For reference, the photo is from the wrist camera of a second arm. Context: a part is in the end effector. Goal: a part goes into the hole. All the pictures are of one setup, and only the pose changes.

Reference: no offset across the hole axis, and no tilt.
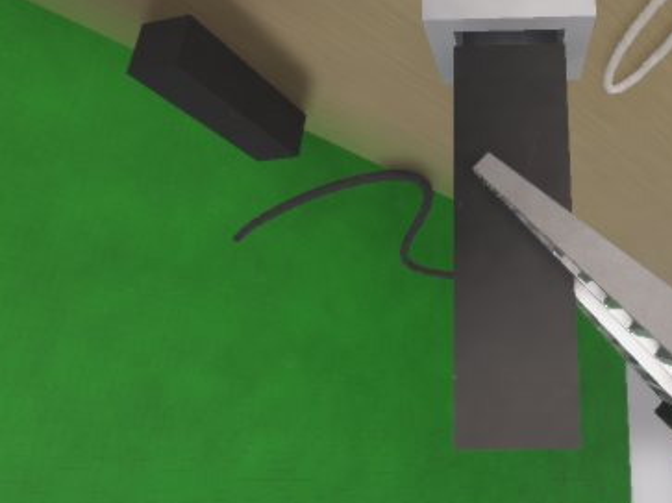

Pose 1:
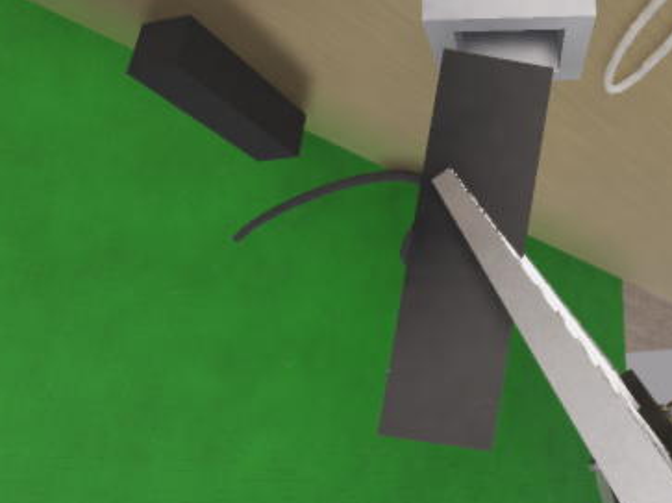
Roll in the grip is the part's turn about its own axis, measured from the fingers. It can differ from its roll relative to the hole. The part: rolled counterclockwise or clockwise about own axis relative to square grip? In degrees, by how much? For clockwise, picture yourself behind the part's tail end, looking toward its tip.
clockwise, 5 degrees
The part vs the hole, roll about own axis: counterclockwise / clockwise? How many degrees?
clockwise, 5 degrees
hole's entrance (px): [510, 53]

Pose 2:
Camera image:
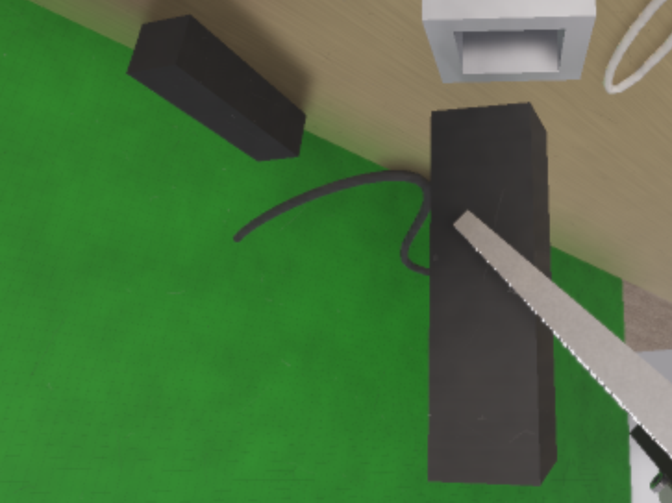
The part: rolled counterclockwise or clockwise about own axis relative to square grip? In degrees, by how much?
counterclockwise, 12 degrees
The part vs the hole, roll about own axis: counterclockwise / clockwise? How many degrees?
counterclockwise, 12 degrees
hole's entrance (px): [510, 53]

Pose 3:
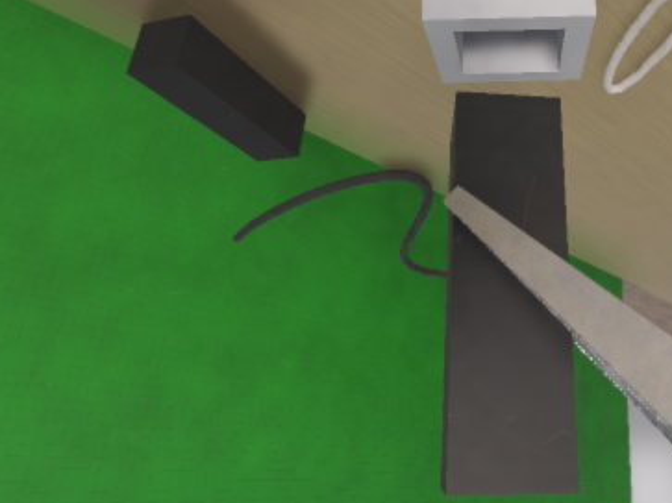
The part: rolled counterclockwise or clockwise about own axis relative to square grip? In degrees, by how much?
clockwise, 20 degrees
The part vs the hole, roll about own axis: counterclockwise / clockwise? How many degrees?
clockwise, 9 degrees
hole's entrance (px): [510, 53]

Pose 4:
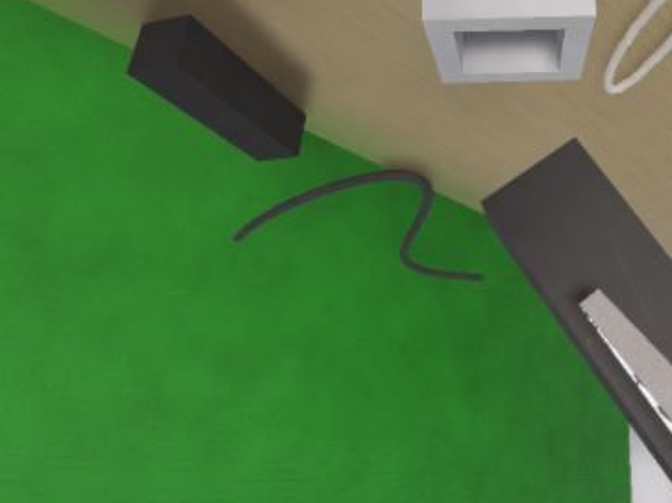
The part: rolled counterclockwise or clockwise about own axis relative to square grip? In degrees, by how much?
clockwise, 1 degree
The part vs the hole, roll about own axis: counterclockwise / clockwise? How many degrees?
0 degrees
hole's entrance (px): [510, 53]

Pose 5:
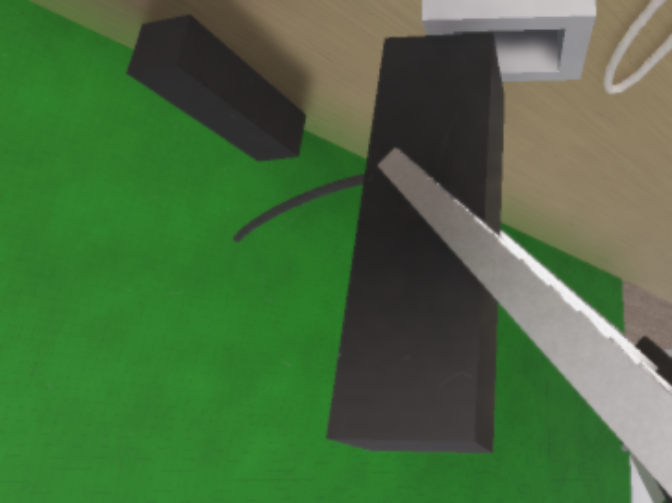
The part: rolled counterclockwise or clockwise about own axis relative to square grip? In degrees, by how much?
counterclockwise, 6 degrees
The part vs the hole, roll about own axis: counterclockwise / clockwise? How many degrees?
counterclockwise, 5 degrees
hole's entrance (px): [510, 53]

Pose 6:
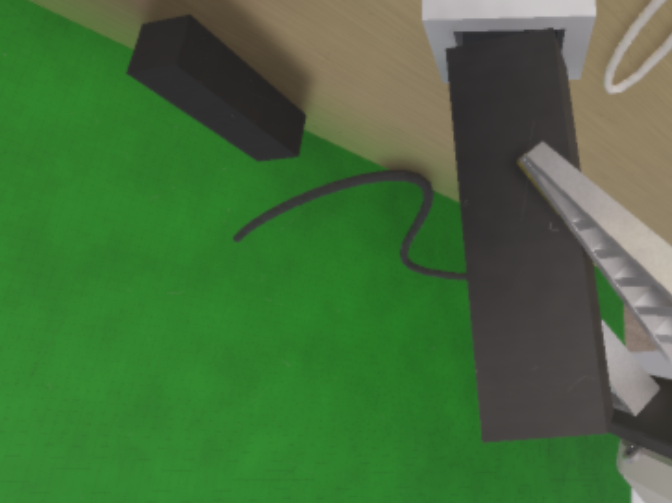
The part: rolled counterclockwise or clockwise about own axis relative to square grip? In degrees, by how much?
counterclockwise, 31 degrees
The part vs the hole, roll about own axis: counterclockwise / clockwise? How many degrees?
counterclockwise, 11 degrees
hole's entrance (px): [510, 53]

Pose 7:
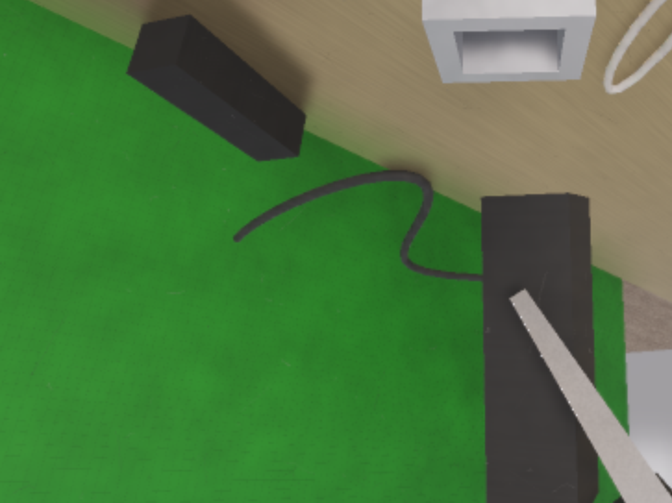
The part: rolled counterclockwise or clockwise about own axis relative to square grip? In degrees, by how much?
counterclockwise, 19 degrees
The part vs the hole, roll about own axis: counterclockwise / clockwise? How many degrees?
counterclockwise, 19 degrees
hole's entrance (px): [510, 53]
